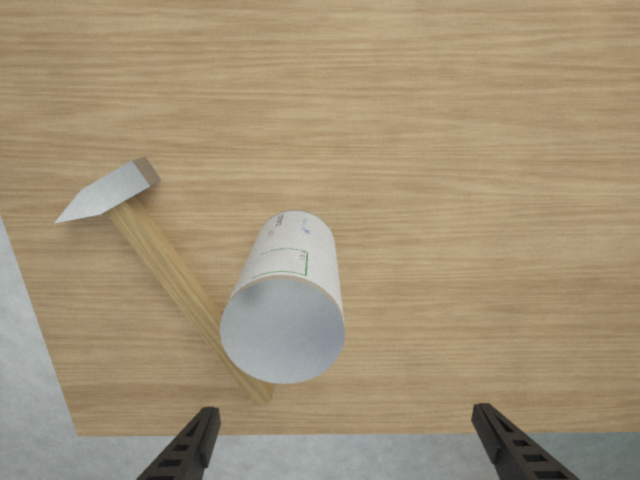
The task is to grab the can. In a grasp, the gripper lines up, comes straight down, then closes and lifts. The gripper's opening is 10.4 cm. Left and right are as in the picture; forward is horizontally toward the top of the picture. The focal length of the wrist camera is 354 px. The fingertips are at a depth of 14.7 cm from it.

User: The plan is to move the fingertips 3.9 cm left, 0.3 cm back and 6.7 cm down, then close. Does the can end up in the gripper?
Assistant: Yes

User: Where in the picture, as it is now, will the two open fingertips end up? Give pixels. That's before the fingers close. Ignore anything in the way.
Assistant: [184, 325] and [360, 323]

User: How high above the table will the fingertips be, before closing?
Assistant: 10.1 cm

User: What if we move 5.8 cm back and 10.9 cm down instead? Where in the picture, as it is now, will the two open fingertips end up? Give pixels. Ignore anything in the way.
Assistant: [265, 353] and [401, 351]

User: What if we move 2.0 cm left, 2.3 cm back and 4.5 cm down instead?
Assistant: [208, 378] and [396, 376]

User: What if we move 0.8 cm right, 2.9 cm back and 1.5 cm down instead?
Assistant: [250, 433] and [465, 431]

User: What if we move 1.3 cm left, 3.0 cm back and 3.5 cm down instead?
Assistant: [217, 403] and [412, 401]
